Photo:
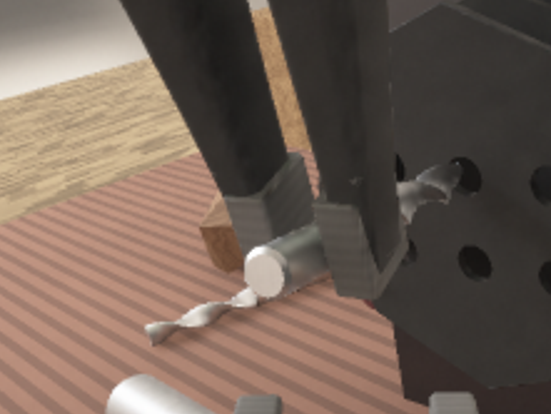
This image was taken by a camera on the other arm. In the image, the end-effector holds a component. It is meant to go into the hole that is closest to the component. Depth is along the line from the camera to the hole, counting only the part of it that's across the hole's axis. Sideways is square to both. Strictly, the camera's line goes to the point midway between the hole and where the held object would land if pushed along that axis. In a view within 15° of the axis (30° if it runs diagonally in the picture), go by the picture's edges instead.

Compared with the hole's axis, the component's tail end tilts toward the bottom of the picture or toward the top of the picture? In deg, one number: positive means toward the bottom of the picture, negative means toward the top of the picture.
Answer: -1
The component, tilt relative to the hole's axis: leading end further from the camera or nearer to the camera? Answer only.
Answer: further
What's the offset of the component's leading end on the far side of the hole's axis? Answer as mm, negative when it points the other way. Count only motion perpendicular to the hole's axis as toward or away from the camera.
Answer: 2.9
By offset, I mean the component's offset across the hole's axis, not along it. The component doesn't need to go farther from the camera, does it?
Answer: No, it doesn't.
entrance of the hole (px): (464, 176)
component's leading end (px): (450, 179)
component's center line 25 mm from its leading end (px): (410, 199)
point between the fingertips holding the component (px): (331, 266)
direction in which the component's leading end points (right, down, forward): [0.43, -0.20, 0.88]
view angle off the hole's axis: 41°
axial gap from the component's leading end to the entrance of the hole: 1.5 mm
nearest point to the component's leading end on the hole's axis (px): (460, 178)
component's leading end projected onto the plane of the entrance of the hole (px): (454, 177)
